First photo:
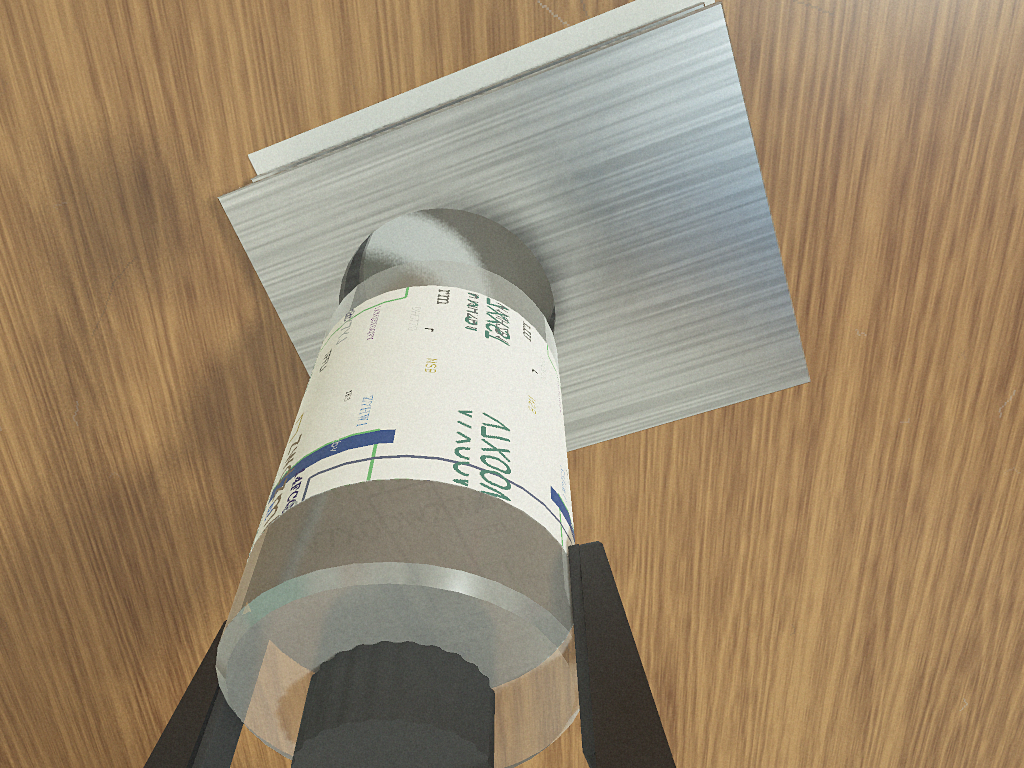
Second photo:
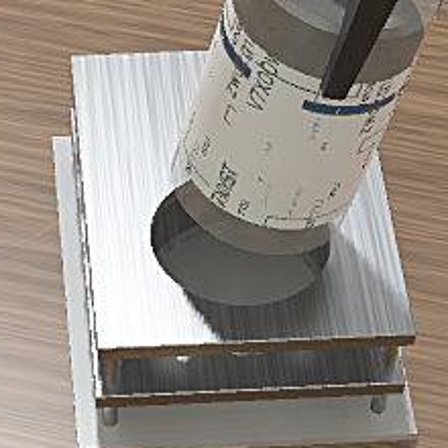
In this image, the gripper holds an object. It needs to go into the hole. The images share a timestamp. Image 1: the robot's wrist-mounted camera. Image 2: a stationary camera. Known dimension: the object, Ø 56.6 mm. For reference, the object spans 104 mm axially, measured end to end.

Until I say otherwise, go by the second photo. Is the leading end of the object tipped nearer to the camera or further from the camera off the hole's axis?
Nearer
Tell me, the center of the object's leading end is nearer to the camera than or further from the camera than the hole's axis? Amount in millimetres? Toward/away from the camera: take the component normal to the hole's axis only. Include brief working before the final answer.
The second photo: leading end at (257, 190), hole at (240, 236)
The first photo: leading end at (441, 360), hole at (446, 317)
Let g be the gap along the axis, d the offset away from the second photo's camera, and s the offset to the right in the second photo
s ≈ 3.7 mm
In the second photo it looks 14.6 mm out along the axis: 0.68 g + 0.74 d = 14.6
In the first photo it looks 2.5 mm across the axis (right is positive): 0.87 d + 0.49 s = 2.5
Solving: g = 20.6 mm, d = 0.8 mm
Answer: Further, 0.8 mm
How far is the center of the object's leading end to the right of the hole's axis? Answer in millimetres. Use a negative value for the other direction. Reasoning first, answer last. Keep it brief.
Leading end at (257, 190), hole at (240, 236)
Gap along the axis ≈ 20.7 mm
Pushed straight in, it lands at (252, 235)
Its miss has a component of 11.8 px to the right
Scale that way ≈ 3.15 px/mm
Offset = 11.8 / 3.15 = 3.7 mm
Answer: +3.7
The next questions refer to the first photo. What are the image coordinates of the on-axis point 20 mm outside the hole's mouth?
(436, 345)
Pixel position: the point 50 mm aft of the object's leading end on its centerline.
(424, 504)
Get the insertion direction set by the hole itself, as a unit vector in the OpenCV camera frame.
[0.06, -0.43, 0.90]
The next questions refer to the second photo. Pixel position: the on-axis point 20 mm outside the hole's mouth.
(245, 192)
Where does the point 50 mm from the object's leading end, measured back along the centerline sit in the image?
(304, 73)
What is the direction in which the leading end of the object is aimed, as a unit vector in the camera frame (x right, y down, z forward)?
[-0.19, 0.57, 0.80]
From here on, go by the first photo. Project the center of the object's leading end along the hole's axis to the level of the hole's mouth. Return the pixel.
(452, 329)
